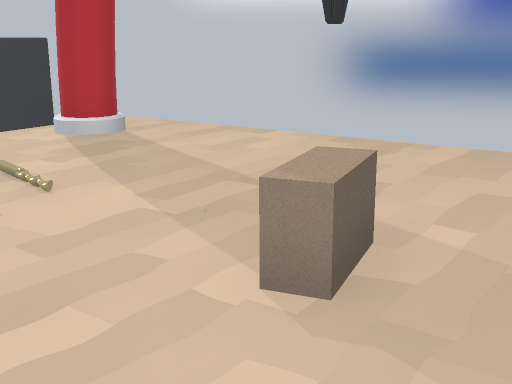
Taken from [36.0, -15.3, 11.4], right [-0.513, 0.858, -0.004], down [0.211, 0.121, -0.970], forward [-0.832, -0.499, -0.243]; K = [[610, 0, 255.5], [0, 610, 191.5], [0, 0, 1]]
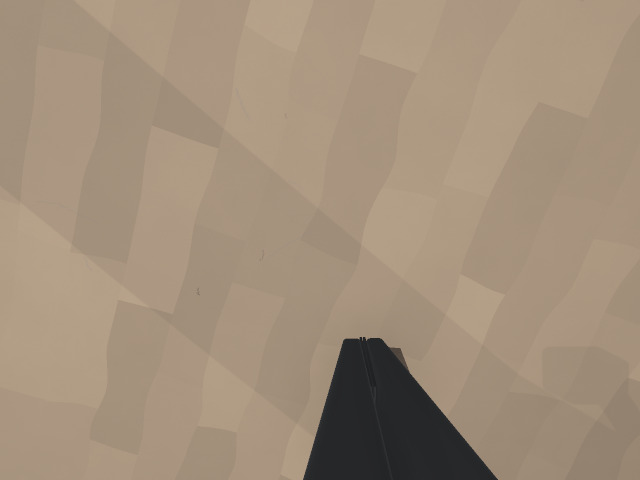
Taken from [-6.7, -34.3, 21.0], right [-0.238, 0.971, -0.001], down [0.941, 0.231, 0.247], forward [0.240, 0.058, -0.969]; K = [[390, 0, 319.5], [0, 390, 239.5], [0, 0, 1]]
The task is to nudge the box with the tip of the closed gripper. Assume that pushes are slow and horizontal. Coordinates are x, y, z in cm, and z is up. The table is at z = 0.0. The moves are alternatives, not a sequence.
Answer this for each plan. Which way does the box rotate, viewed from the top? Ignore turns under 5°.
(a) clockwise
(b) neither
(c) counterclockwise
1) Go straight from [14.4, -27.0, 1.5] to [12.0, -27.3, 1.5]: b
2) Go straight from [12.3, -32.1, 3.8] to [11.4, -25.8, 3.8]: c
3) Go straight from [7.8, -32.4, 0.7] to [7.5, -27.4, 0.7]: a
